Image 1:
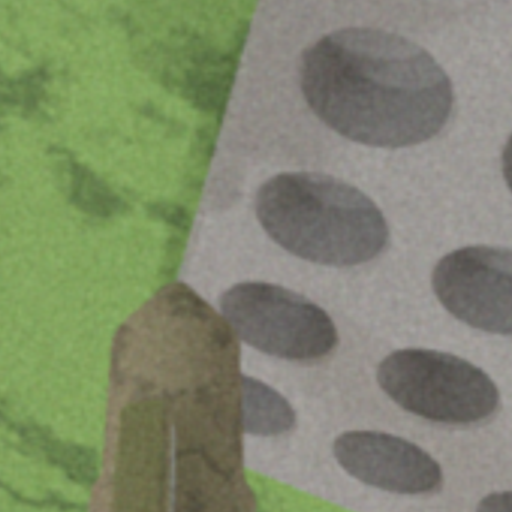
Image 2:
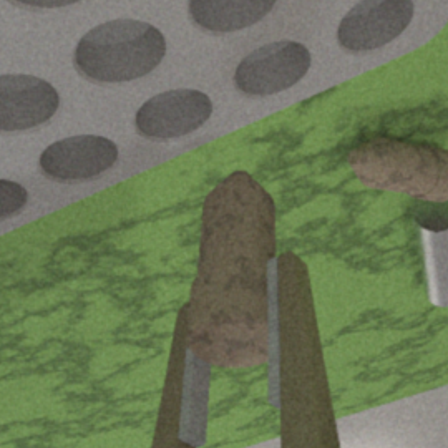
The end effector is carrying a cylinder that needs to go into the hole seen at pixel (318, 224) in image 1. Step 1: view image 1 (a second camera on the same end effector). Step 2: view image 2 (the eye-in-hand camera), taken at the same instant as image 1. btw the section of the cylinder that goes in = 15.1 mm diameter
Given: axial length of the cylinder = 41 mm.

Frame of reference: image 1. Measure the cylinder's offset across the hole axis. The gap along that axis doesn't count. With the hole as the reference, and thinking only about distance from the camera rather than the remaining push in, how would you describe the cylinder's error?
Further from the camera than the target
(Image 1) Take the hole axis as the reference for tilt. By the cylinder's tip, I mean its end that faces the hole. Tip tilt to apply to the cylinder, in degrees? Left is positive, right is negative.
-17°
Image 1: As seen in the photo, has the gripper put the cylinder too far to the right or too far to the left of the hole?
It has put it too far to the left.
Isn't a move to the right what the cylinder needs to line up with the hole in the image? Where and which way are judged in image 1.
Yes
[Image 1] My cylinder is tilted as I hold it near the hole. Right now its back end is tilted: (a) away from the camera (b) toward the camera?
b
